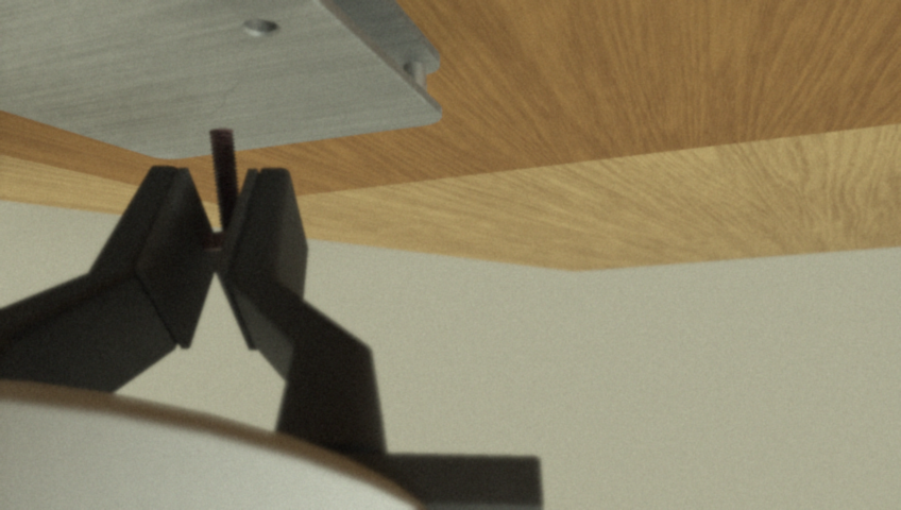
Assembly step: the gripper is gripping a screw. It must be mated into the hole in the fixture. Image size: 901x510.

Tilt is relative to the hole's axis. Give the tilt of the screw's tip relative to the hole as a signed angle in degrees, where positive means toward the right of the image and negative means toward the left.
-5°
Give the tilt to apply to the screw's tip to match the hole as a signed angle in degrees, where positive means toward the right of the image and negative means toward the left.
+5°
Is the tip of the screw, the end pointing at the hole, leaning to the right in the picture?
No
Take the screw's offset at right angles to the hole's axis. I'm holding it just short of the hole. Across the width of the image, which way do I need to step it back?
To the right.
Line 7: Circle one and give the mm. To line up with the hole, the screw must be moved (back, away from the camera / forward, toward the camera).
Forward, toward the camera, 16 mm
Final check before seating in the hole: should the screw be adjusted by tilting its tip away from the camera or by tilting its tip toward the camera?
It should be adjusted by tilting its tip 4° away from the camera.
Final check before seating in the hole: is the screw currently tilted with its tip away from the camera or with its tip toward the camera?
It is tilted with its tip 4° toward the camera.
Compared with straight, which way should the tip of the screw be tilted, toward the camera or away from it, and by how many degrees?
Away from the camera, 4°
